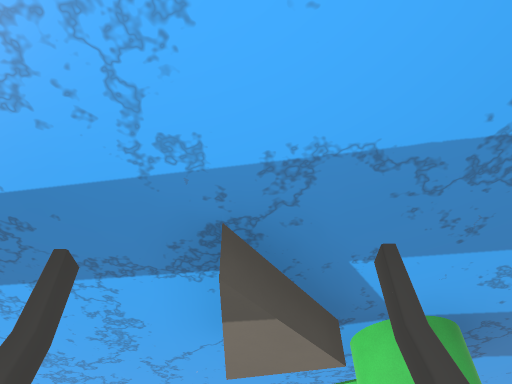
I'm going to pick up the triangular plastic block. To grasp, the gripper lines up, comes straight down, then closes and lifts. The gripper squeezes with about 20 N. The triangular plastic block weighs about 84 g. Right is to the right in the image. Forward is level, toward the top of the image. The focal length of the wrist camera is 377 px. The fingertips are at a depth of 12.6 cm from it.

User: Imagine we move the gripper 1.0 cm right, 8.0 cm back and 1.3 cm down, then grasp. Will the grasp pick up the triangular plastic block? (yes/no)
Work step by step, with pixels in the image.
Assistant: Open fingertips: (157, 324) and (355, 321)
Their height above the table: 1.3 cm
Way in: clear.
The fingers overlap it by 1.3 cm from their tips.
Width at the pads: 4.7 cm
Once gripped, the pads press on it about 20° from head-on.
Weight: about 84 g
Center of mass: (267, 324), 0.2 cm horizontally from the middle of where it's gripped
The pads can hold that.
Answer: yes
